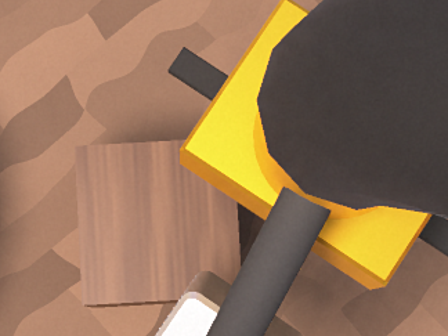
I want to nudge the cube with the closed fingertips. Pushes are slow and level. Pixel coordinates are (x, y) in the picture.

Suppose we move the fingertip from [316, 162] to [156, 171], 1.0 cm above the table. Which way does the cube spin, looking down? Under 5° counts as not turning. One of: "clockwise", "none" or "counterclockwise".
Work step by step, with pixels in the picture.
In the picture, it goes mostly left.
The center of mass is at [159, 226]. Projected to the push's height, it's at [160, 230].
The push's line passes above the center of mass.
Pushing left, above the center of mass, turns it counterclockwise.
Answer: counterclockwise
